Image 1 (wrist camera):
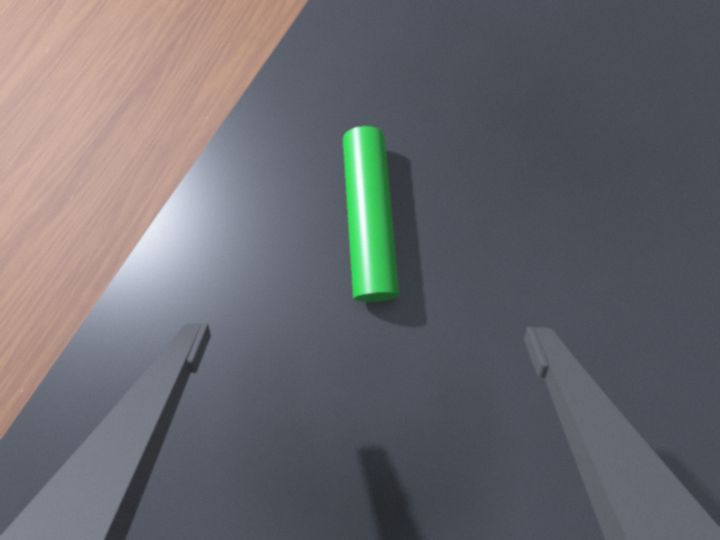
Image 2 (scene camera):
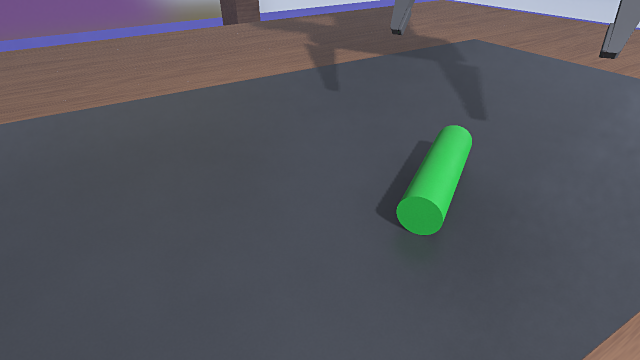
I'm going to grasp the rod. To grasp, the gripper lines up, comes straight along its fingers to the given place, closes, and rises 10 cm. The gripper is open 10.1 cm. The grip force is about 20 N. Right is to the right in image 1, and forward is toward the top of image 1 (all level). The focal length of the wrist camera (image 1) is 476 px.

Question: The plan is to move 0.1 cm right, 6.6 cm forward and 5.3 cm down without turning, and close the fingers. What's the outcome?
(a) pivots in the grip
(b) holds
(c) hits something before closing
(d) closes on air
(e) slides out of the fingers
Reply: b
